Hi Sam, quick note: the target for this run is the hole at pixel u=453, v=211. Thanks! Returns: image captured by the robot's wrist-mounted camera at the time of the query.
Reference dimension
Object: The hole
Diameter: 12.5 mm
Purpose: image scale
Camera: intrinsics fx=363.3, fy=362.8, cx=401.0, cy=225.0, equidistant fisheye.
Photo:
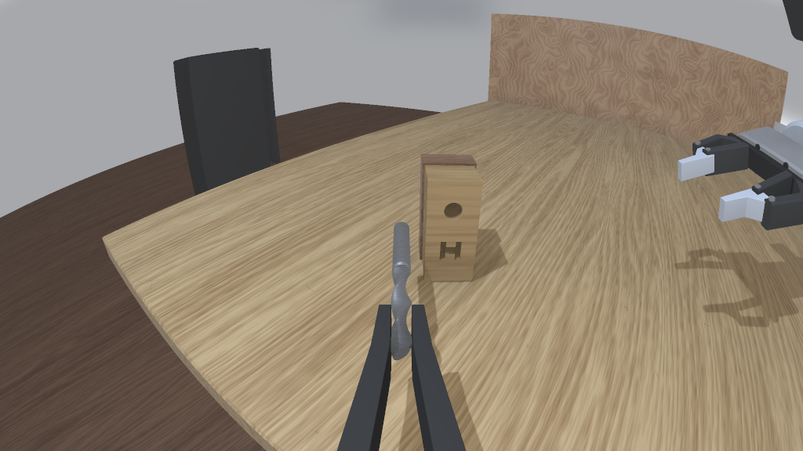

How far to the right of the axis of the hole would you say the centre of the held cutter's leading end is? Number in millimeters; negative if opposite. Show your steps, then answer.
Leading end at (401, 227), hole at (453, 211)
Gap along the axis ≈ 5.6 mm
Pushed straight in, it lands at (401, 224)
Its miss has a component of 53.4 px to the left
Scale that way ≈ 1.47 px/mm
Offset = 53.4 / 1.47 = 36.3 mm
So: -36.3

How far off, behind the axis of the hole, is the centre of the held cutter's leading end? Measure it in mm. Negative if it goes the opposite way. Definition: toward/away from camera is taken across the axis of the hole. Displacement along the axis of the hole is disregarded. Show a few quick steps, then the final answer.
Leading end at (401, 227), hole at (453, 211)
Gap along the axis ≈ 5.6 mm
Pushed straight in, it lands at (401, 224)
Its miss has a component of 5.3 px away from the viewer
Scale that way ≈ 1.31 px/mm
Offset = 5.3 / 1.31 = 4.0 mm
So: 4.0
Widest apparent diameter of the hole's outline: 18 px
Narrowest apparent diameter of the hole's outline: 16 px
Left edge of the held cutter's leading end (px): (395, 228)
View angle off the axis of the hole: 27°
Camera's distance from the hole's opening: 24.8 cm
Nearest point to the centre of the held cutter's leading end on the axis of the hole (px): (454, 215)
